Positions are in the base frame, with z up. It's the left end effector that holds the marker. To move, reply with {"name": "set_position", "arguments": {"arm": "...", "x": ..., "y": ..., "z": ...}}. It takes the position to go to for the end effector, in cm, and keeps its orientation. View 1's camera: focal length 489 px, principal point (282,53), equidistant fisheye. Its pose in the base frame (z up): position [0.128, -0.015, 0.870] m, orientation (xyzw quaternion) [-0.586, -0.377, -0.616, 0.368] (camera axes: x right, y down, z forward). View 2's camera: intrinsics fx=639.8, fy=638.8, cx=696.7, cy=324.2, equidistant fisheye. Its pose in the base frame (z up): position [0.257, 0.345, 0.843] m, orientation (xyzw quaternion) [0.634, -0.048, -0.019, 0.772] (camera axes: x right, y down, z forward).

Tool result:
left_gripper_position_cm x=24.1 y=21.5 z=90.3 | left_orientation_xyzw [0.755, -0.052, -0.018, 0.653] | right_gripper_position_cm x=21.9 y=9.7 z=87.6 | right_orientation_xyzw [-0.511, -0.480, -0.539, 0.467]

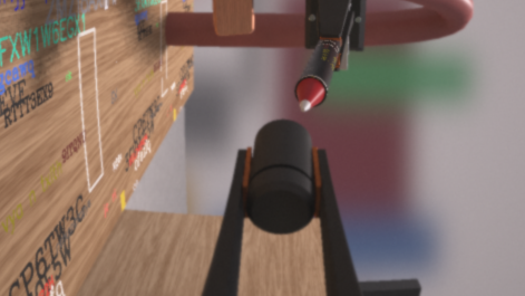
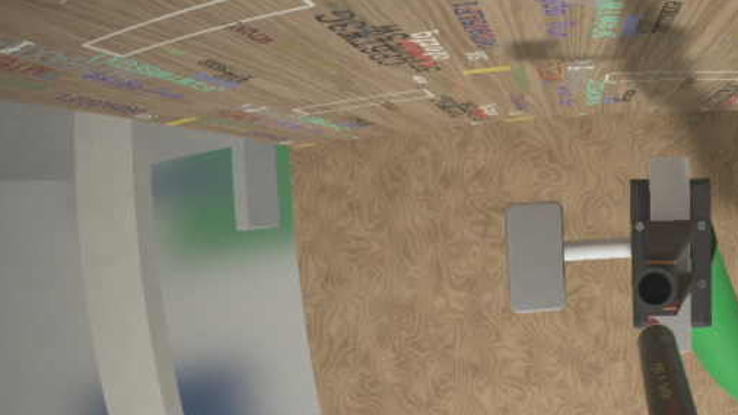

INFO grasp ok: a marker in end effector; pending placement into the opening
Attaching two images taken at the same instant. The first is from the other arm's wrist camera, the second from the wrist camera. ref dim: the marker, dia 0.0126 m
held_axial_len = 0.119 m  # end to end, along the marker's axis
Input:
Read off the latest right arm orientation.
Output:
[-0.511, -0.480, -0.539, 0.467]
